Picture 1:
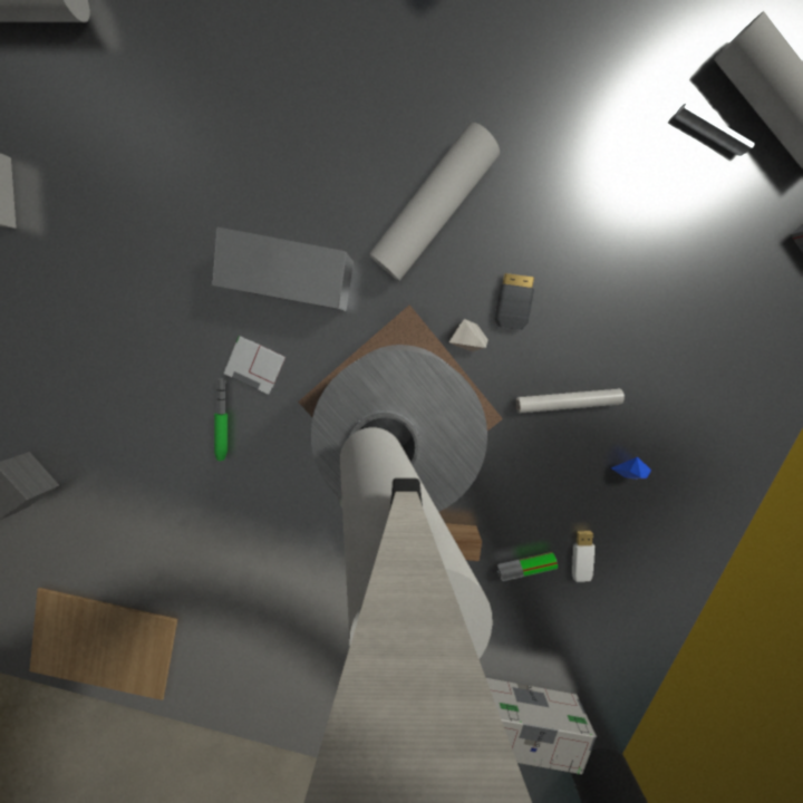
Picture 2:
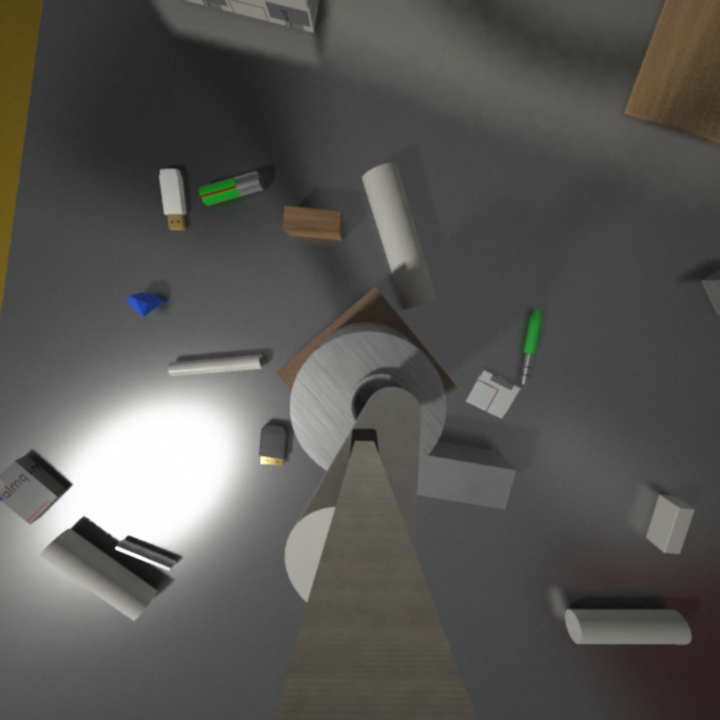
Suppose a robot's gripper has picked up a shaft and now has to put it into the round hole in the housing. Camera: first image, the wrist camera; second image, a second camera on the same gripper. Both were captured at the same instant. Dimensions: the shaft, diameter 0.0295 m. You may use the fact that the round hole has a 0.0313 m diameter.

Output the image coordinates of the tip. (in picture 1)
(371, 458)
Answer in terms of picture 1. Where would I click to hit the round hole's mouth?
(384, 448)
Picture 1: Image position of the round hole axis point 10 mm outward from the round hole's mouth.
(383, 454)
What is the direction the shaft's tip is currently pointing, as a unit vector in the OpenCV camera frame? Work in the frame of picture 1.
[-0.17, -0.21, 0.96]
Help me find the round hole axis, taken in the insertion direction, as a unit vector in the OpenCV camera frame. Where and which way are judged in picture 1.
[0.00, -0.20, 0.98]
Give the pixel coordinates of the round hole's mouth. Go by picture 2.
(381, 406)
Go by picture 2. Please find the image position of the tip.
(392, 414)
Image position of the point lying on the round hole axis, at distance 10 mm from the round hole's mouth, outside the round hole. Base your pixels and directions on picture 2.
(382, 411)
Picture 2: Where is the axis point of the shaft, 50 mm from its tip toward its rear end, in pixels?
(380, 453)
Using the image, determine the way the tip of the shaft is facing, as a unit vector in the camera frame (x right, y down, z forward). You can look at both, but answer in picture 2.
[0.17, -0.19, 0.97]
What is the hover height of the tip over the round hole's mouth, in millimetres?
14.6 mm
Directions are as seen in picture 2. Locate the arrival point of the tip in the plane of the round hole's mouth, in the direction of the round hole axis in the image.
(390, 405)
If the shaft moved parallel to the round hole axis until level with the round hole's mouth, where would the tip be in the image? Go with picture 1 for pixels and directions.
(374, 449)
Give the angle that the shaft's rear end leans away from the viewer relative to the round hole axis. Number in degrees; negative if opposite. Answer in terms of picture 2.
-3
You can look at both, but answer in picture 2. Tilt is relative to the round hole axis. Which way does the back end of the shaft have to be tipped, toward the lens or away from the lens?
Away from the lens
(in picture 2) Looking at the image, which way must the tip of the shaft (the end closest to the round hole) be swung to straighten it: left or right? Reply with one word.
left
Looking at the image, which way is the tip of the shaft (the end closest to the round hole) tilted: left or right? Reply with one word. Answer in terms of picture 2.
right
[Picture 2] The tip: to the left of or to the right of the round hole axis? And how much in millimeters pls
Right, 5.2 mm
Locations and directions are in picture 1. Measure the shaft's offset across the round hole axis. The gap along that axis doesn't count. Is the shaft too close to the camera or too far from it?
Too far
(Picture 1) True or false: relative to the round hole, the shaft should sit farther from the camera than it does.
False
